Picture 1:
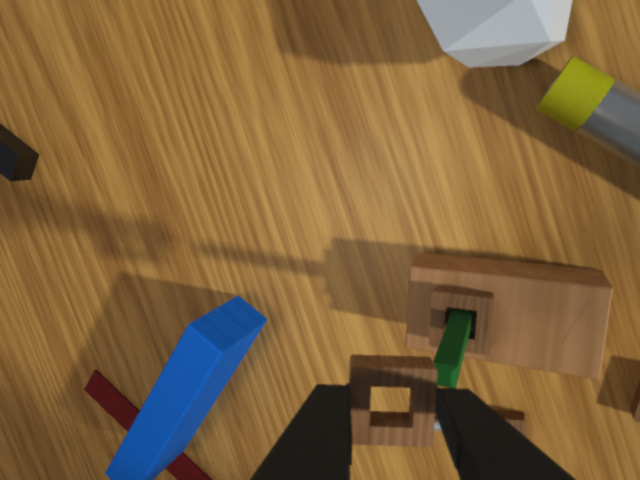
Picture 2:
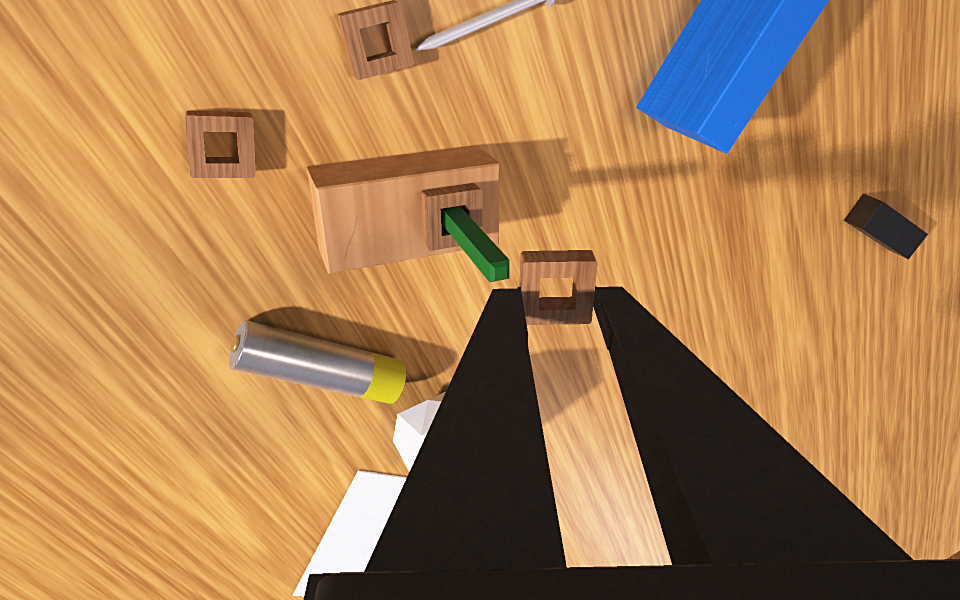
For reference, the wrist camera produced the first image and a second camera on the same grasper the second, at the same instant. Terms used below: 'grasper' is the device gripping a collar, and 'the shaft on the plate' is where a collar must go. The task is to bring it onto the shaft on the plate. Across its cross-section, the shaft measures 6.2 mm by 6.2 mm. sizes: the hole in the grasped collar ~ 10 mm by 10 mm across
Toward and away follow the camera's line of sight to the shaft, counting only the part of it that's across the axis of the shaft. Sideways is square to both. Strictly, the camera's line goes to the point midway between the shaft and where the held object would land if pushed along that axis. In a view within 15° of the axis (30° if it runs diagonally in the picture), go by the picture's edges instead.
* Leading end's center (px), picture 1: (389, 392)
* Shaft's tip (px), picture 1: (443, 377)
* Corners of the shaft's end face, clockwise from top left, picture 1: (436, 369), (451, 372), (450, 385), (435, 383)
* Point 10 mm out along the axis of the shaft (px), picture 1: (437, 396)
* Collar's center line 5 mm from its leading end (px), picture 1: (391, 403)
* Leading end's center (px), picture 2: (554, 281)
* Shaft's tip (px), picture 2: (501, 272)
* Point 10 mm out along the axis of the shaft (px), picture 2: (515, 289)
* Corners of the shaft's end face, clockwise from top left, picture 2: (494, 268), (507, 265), (507, 277), (494, 280)
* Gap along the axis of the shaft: 11 mm
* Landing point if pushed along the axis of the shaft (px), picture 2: (537, 263)
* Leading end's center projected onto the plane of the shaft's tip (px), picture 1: (399, 372)

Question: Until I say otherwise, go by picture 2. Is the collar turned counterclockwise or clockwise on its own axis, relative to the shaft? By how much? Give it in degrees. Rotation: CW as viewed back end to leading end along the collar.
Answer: 0.0°

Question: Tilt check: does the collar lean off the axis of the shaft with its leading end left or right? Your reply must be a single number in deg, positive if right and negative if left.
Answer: +15.6

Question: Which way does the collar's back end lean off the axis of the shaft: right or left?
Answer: Left

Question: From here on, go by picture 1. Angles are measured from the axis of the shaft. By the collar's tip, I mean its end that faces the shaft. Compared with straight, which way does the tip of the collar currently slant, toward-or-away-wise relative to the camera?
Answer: Away from the camera

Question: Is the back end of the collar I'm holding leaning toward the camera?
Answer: Yes.
